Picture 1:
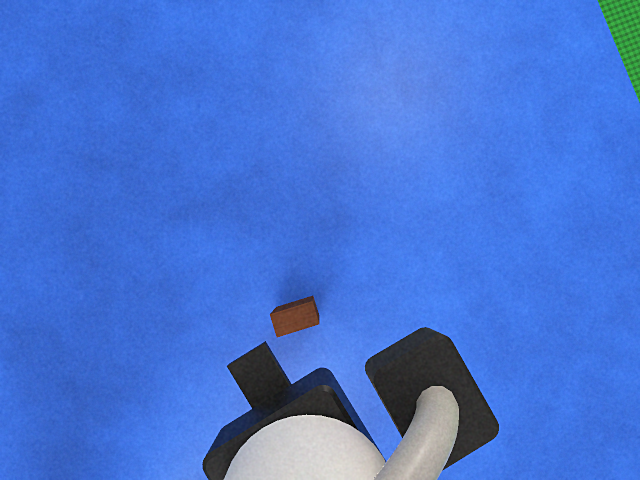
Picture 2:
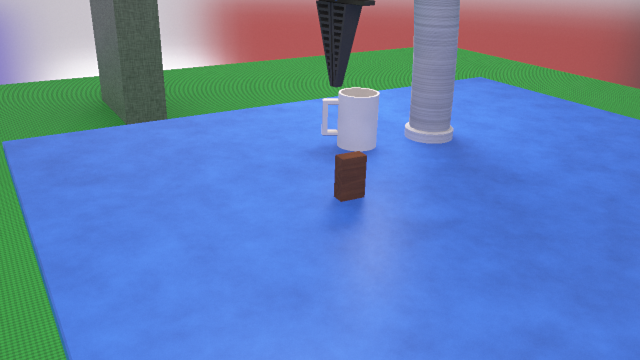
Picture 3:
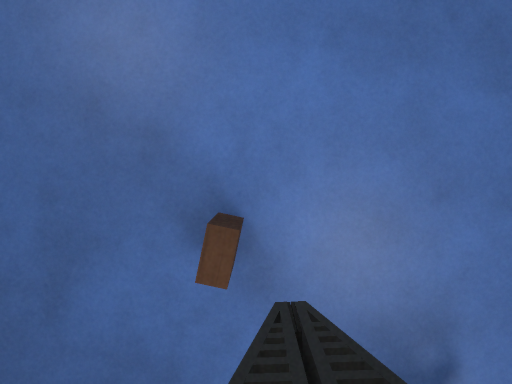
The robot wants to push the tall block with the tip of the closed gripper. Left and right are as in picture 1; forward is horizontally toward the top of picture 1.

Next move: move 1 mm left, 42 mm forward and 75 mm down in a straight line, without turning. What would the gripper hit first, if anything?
Nothing
